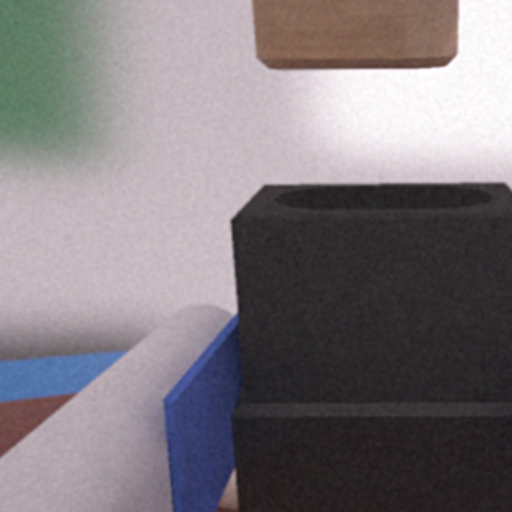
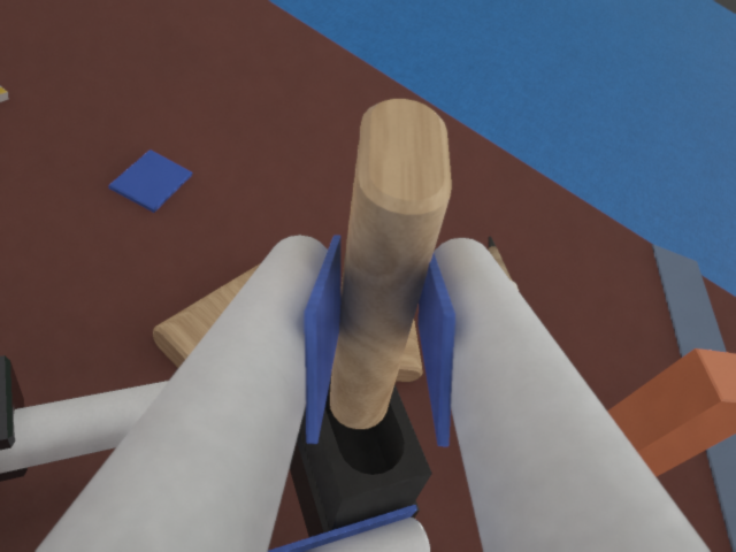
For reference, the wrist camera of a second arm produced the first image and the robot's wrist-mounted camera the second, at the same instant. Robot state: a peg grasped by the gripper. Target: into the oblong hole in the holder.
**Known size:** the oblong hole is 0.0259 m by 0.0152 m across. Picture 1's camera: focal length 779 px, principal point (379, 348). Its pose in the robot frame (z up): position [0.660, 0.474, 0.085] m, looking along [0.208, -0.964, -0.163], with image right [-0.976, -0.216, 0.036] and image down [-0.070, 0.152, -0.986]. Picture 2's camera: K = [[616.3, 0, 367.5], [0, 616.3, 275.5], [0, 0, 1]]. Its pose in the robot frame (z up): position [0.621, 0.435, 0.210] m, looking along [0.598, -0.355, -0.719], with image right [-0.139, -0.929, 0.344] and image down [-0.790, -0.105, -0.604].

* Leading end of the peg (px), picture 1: (355, 67)
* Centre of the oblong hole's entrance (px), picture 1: (383, 197)
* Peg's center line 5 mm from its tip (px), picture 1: (354, 17)
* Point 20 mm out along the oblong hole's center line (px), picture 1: (381, 12)
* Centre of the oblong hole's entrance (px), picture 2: (363, 420)
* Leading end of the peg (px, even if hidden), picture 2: (359, 381)
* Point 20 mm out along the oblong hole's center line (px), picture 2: (377, 378)
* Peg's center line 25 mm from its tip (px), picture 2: (372, 315)
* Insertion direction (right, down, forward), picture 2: [-0.15, 0.61, 0.78]
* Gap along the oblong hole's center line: 14.4 mm
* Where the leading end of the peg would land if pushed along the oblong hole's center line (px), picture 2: (350, 411)
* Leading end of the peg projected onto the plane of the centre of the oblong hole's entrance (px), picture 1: (358, 200)
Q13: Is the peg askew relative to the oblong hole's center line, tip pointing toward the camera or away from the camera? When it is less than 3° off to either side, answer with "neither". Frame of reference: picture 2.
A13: neither
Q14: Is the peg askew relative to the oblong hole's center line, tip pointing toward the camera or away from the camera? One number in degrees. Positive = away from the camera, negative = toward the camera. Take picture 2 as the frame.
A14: +1
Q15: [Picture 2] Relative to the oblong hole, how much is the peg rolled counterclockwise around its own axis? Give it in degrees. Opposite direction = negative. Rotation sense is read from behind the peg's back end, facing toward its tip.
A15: -21
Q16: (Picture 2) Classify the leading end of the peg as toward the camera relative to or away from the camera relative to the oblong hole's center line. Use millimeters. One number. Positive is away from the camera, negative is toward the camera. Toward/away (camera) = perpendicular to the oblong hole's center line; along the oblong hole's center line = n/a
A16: +1.1
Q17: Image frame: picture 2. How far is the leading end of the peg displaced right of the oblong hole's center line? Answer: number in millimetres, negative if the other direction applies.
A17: -3.4
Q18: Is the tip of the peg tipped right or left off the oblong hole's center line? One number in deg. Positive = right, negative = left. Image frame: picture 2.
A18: +2
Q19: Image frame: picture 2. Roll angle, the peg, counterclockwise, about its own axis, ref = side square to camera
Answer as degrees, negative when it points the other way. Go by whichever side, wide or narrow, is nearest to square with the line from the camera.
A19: +8
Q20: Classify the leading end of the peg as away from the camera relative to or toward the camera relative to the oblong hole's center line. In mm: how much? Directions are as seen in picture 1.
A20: Toward, 2.0 mm
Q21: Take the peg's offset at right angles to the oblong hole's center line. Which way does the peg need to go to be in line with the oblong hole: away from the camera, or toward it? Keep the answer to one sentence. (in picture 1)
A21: It needs to go away from the camera.
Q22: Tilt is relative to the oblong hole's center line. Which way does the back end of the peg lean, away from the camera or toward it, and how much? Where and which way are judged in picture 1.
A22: Toward the camera, 2 degrees.
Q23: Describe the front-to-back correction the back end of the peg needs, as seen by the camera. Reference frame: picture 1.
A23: Leaning away from the camera
